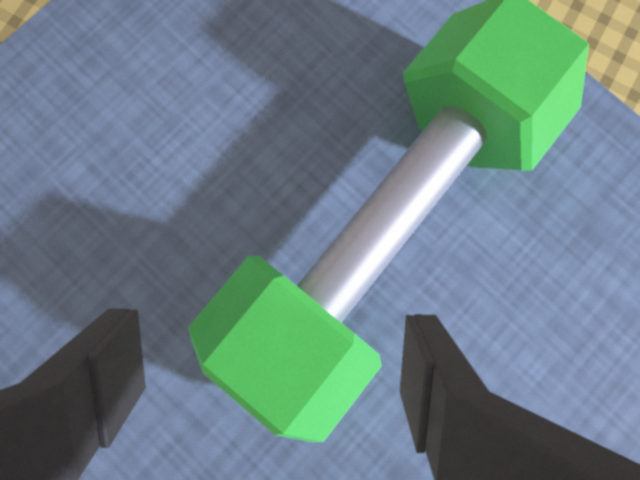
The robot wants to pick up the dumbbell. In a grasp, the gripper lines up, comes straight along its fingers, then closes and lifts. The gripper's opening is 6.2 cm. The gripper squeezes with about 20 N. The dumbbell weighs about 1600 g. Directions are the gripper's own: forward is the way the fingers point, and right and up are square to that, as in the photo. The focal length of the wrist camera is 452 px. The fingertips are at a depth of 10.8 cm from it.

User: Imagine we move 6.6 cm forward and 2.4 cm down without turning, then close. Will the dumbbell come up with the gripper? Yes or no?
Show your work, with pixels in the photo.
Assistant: Open fingertips: (211, 315) and (368, 318)
Their height above the table: 3.8 cm
Way in: a finger hits the dumbbell at (199, 353).
Answer: No
